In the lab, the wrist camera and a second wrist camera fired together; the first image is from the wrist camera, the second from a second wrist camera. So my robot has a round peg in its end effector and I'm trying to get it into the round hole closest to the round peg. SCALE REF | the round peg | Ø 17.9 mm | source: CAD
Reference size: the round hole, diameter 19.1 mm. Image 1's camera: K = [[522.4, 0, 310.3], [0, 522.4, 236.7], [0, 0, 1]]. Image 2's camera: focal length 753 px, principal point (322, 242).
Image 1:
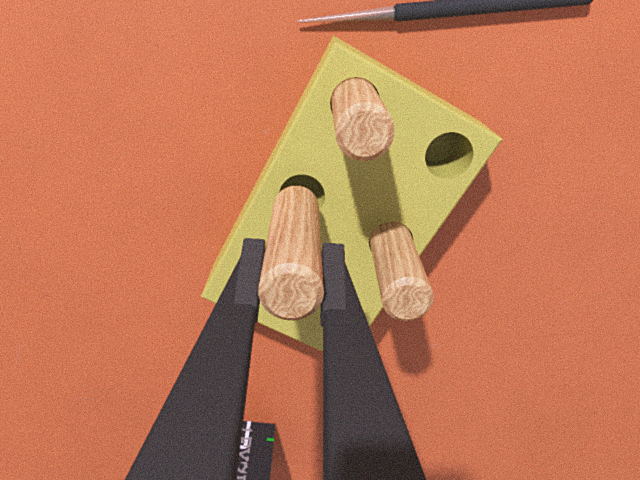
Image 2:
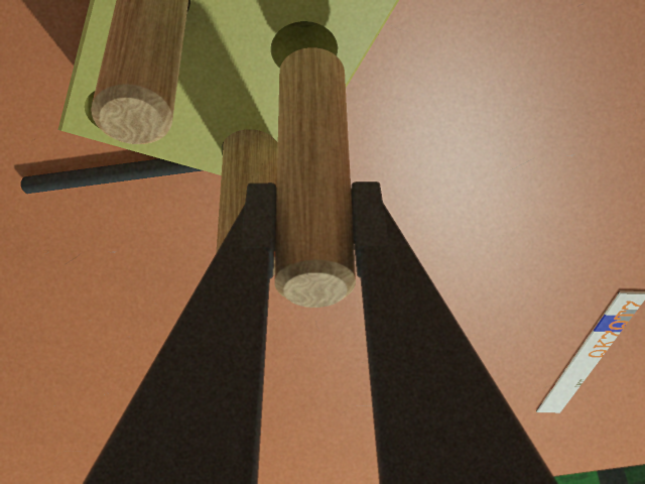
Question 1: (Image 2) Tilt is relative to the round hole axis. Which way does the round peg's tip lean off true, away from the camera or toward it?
Toward

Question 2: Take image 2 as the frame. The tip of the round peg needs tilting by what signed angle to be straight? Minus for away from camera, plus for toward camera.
-2°

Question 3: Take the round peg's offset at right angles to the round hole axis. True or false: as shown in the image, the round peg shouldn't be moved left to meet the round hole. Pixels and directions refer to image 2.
False

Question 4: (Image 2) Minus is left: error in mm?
2 mm

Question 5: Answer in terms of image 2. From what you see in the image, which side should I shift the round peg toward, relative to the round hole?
The left

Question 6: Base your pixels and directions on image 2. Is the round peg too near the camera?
Yes
